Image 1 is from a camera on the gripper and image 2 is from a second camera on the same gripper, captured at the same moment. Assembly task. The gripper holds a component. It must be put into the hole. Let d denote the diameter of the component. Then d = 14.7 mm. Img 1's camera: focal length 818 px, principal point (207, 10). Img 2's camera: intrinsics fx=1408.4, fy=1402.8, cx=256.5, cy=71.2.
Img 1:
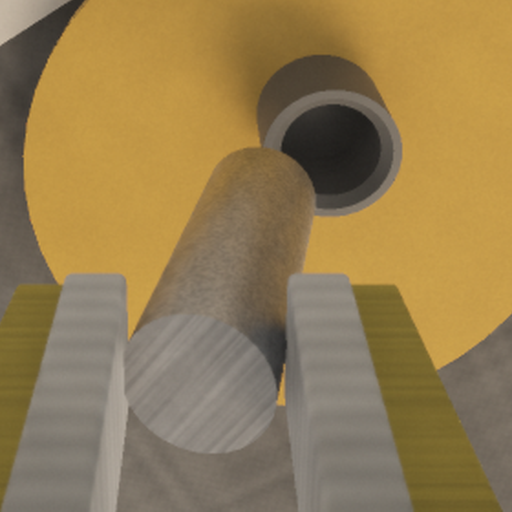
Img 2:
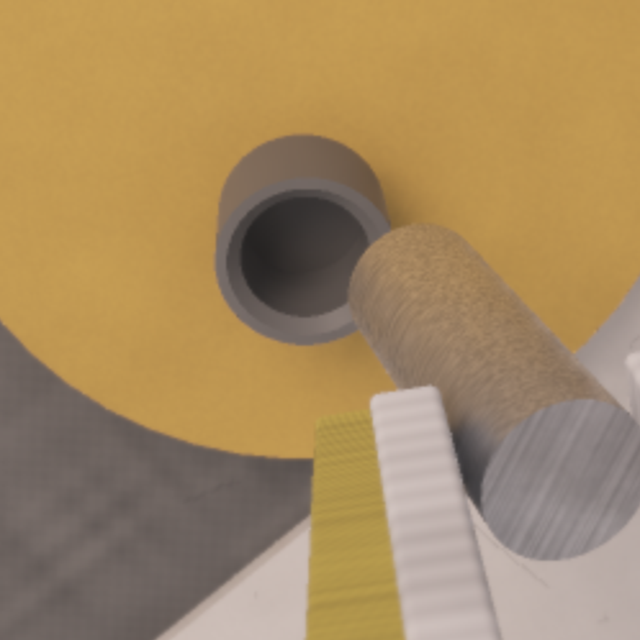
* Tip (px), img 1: (260, 197)
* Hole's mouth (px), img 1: (332, 155)
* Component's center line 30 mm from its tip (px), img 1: (213, 336)
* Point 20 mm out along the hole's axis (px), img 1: (355, 228)
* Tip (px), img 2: (415, 288)
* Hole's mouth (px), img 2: (306, 262)
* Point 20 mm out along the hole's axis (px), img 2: (312, 344)
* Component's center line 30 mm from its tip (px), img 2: (530, 435)
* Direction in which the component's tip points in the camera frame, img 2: [-0.22, -0.27, 0.94]
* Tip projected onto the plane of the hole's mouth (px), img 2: (404, 243)
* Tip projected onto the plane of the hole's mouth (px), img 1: (255, 157)

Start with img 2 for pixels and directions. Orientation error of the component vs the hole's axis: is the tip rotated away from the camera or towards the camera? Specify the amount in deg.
Towards, 2 degrees

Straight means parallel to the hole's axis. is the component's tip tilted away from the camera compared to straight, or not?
no

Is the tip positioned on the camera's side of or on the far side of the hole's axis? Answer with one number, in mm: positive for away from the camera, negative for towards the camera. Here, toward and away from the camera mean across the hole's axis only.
-0.4

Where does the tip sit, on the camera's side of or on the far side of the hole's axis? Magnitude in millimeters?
Camera's side, 0.4 mm

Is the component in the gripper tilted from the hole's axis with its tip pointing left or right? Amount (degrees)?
Left, 13 degrees

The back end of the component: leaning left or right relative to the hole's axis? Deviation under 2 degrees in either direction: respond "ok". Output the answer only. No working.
Right

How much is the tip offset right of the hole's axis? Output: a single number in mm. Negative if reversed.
11.3

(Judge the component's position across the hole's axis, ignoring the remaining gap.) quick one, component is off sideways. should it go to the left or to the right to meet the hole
to the left
